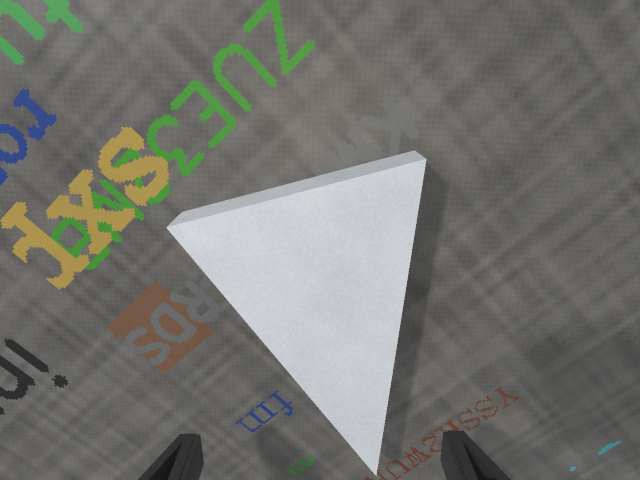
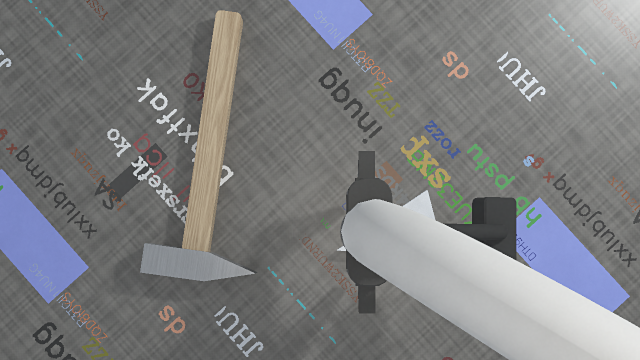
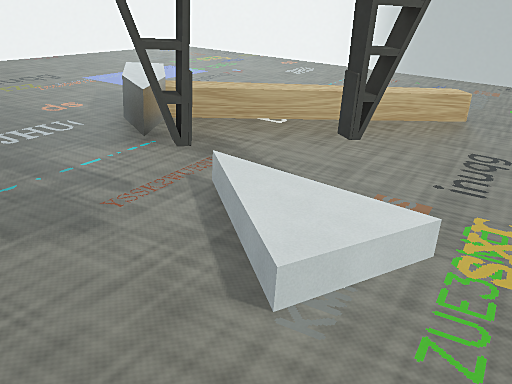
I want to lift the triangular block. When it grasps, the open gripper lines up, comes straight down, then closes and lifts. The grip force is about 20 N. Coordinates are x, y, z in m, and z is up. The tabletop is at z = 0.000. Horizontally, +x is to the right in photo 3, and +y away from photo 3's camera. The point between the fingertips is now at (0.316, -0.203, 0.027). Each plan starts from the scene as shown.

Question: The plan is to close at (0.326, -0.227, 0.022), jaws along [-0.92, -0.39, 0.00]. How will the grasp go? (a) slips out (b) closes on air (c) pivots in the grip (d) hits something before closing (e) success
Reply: b

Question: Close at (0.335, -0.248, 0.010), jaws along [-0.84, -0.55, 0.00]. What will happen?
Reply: It's held firmly, and lifts cleanly.

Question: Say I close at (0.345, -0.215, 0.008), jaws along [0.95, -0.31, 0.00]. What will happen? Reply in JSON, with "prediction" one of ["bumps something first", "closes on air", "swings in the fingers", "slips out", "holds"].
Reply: {"prediction": "bumps something first"}
